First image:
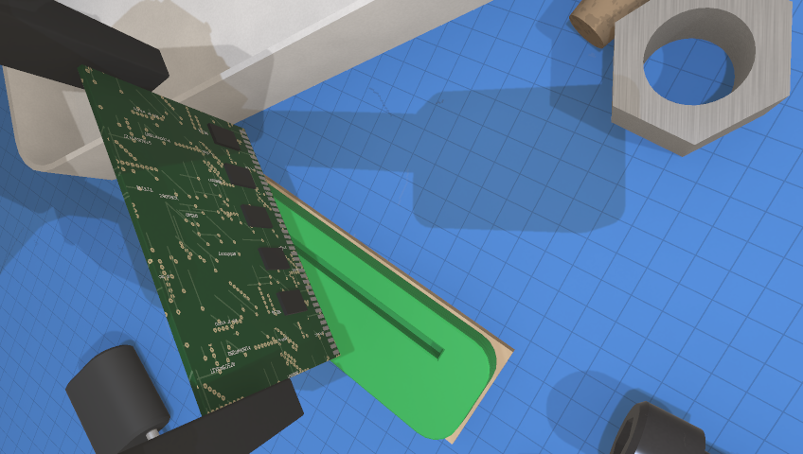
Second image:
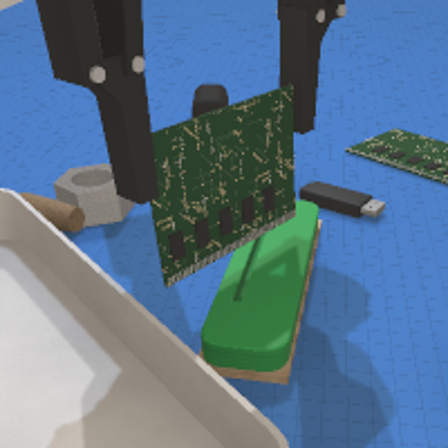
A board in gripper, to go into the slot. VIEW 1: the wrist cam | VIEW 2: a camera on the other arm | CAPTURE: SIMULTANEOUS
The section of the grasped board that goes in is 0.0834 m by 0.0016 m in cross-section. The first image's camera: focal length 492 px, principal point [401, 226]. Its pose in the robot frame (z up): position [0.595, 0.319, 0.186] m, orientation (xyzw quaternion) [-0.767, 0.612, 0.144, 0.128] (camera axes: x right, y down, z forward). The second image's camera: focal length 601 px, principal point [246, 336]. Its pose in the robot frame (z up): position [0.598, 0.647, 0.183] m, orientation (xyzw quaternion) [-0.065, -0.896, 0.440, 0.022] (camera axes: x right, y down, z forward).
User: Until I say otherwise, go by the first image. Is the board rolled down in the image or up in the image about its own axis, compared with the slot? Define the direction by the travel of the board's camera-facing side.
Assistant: down
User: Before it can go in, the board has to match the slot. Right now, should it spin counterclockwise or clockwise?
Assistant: counterclockwise
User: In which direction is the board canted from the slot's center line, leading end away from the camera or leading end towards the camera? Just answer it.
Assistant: away
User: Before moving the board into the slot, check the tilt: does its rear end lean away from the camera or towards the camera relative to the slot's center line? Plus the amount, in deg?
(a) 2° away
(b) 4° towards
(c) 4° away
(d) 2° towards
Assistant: b
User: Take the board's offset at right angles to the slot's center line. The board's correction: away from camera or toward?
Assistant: Toward the camera.
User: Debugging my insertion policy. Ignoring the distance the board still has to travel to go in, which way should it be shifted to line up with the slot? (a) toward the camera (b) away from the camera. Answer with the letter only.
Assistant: a
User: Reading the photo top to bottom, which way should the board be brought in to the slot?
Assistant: Toward the bottom
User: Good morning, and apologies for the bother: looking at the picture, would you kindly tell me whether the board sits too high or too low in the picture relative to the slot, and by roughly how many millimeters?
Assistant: Too high, by 14.6 mm
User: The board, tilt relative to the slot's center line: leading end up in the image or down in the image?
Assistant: down
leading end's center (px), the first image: [288, 237]
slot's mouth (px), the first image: [337, 278]
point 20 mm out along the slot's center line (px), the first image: [304, 283]
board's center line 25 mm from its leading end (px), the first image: [241, 234]
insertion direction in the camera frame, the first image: [0.38, 0.02, 0.93]
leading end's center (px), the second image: [236, 248]
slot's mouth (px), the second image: [254, 250]
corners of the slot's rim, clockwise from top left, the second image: [266, 211], [272, 211], [240, 301], [232, 300]
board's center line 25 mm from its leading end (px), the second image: [231, 195]
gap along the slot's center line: 10.7 mm
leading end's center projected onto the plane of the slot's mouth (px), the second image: [236, 269]
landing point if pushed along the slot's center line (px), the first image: [306, 237]
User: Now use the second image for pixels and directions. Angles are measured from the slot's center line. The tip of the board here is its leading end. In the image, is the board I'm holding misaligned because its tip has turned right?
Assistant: Yes
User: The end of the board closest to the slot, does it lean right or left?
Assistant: It leans right.
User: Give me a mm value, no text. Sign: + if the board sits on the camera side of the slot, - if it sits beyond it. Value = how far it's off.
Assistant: 16.4
